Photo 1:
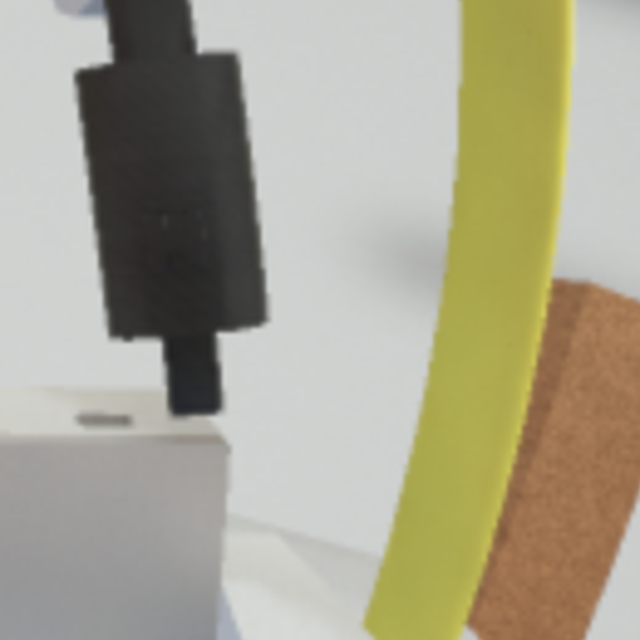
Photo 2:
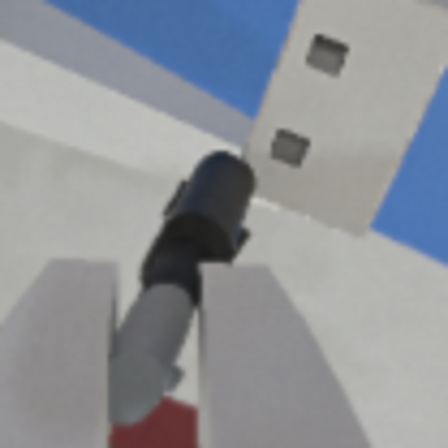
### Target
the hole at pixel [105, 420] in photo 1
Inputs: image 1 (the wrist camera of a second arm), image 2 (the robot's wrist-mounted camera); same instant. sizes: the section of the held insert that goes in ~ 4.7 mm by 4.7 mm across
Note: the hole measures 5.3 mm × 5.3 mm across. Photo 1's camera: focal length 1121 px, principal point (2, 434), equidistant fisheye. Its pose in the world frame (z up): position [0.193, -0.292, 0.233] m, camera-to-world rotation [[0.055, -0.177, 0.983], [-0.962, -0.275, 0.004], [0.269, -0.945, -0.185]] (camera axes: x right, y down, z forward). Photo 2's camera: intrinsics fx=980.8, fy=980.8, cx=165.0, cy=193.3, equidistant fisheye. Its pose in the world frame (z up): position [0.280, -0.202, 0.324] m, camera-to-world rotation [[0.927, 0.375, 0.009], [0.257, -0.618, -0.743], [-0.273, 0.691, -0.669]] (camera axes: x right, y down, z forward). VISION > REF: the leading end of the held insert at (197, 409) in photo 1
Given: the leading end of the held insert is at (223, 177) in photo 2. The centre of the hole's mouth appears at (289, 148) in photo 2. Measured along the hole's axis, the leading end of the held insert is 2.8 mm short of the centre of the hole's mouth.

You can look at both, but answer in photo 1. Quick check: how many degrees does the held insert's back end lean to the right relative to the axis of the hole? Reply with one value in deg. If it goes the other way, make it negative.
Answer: -8
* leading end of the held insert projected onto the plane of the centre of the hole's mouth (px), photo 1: (195, 440)
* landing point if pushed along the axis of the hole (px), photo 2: (226, 168)
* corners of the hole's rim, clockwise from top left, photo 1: (75, 413), (130, 414), (136, 427), (78, 426)
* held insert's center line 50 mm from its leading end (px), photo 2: (147, 344)
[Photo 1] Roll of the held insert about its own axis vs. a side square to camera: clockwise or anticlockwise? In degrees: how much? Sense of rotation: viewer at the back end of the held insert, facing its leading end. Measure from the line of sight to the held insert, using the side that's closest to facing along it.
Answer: Unclear from this view: somewhere between 16° clockwise and 27° anticlockwise. A closer look or another angle would help.
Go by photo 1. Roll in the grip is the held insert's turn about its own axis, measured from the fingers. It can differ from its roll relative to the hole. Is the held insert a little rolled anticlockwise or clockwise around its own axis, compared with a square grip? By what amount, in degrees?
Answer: Unclear from this view: somewhere between 36° clockwise and 4° clockwise. A closer look or another angle would help.
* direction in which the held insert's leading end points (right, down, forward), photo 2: [0.21, -0.36, 0.91]
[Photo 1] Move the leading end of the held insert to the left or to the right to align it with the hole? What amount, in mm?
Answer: left, 8.2 mm
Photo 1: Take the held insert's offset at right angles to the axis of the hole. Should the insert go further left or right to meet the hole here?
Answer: left
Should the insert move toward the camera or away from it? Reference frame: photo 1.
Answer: away
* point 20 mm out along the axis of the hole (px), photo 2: (266, 216)
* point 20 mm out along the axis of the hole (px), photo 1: (111, 205)
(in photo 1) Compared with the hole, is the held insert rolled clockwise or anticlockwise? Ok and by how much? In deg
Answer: Can't tell exactly from this view: probably between 16° clockwise and 17° anticlockwise. A closer look or another angle would help.
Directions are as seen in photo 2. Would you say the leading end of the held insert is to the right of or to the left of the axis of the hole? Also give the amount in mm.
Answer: left, 7.7 mm
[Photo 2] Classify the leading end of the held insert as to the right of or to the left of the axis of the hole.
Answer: left
